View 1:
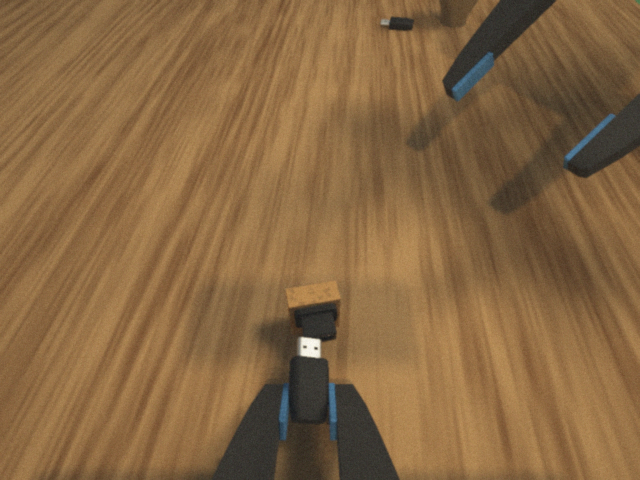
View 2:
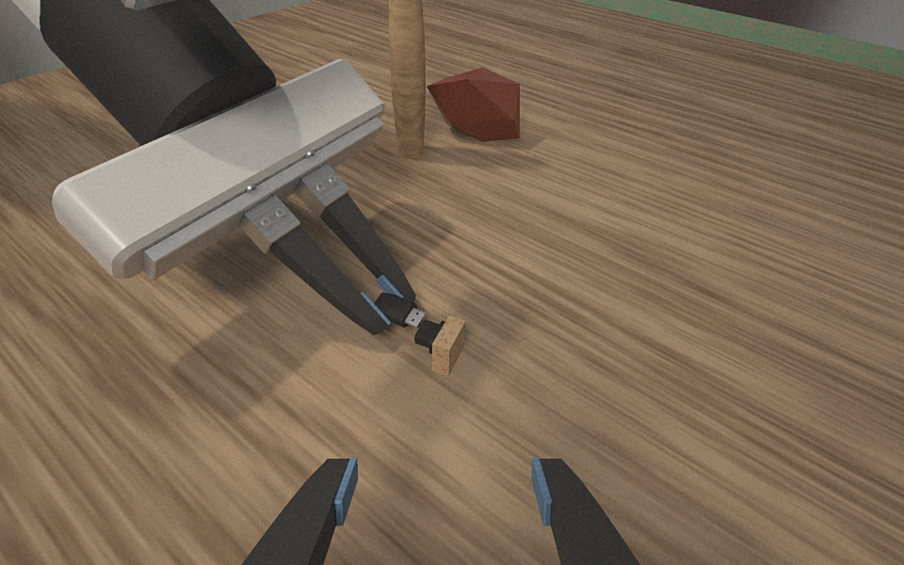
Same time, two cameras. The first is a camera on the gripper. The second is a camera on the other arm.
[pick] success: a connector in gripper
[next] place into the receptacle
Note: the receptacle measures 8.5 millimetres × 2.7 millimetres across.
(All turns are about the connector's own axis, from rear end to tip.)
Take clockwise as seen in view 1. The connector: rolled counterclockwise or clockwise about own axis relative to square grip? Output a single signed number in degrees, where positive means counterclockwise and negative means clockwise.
-19
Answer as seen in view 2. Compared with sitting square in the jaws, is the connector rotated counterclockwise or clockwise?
counterclockwise
